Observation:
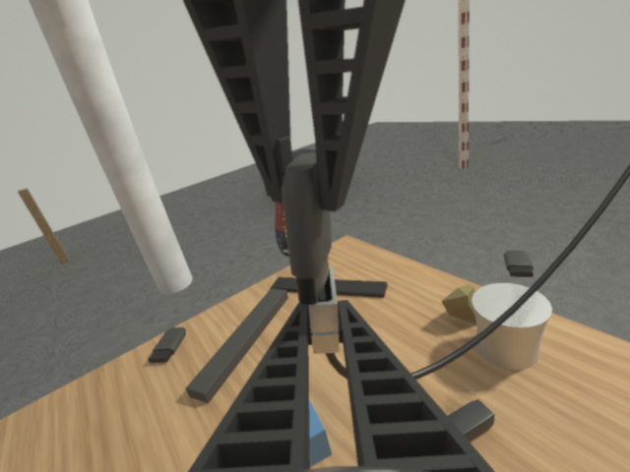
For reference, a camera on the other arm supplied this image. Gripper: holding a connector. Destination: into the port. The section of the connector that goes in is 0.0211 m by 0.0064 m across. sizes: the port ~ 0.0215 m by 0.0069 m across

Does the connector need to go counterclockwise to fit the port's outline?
Yes
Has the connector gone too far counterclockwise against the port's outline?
No
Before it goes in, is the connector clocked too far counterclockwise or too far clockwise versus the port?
clockwise
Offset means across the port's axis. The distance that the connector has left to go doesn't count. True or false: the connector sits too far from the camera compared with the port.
False
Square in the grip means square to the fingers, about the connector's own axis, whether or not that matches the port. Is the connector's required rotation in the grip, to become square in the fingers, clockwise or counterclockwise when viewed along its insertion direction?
Clockwise
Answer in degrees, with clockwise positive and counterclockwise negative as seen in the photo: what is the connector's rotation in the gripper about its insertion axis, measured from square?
-15.5°
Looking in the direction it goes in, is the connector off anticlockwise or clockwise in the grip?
anticlockwise
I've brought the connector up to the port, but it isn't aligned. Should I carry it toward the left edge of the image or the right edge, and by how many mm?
The right edge, 2.6 mm
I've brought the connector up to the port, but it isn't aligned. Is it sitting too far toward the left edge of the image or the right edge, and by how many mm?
The left edge, 2.6 mm
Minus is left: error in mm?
-2.6 mm
